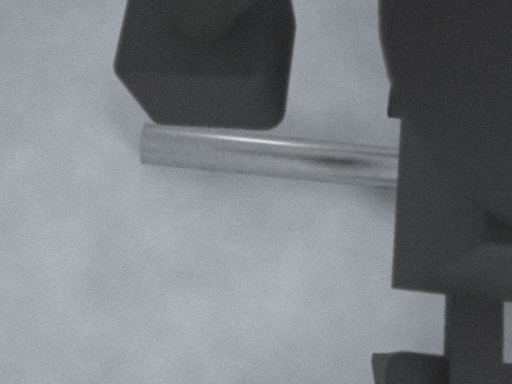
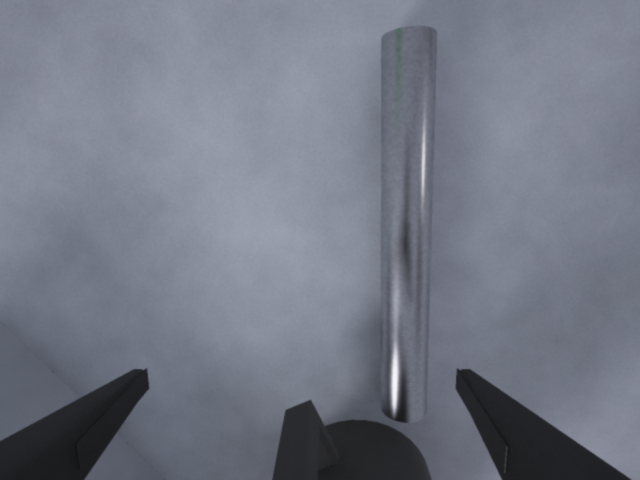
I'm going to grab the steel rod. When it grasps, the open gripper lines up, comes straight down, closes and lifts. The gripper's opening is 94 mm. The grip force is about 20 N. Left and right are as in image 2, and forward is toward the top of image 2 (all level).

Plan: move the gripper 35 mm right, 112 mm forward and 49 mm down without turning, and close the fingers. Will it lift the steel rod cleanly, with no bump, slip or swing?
No

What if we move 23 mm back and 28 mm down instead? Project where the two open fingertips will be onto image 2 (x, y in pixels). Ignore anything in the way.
(188, 392) and (427, 393)

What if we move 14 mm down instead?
(168, 355) and (441, 355)

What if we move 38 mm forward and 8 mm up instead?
(122, 266) and (475, 263)

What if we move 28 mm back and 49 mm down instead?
(206, 375) and (414, 375)
